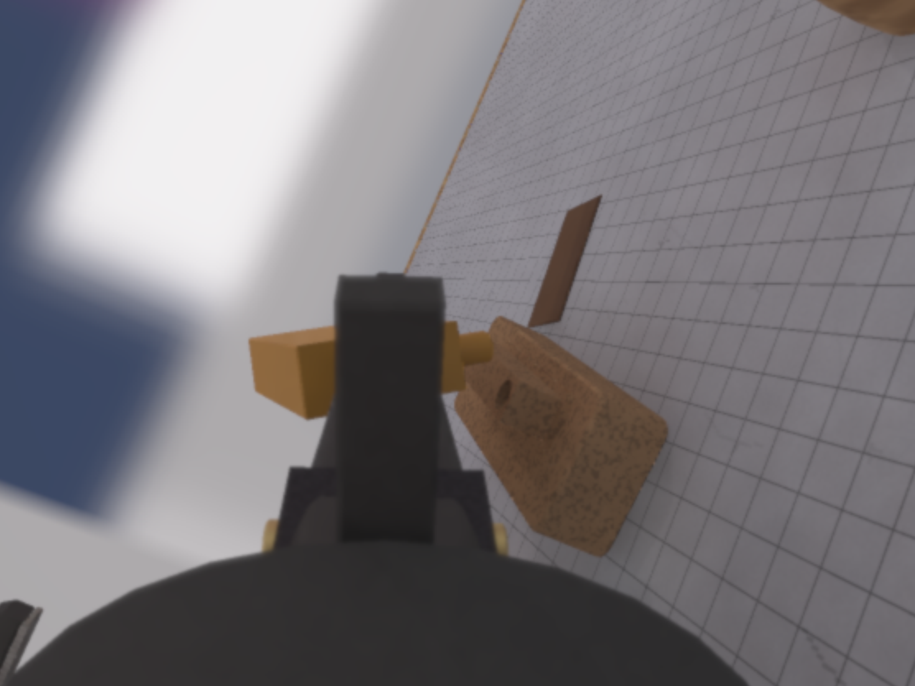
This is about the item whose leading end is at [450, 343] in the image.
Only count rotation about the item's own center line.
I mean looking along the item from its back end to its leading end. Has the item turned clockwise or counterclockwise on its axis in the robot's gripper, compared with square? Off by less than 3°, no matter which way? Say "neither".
counterclockwise
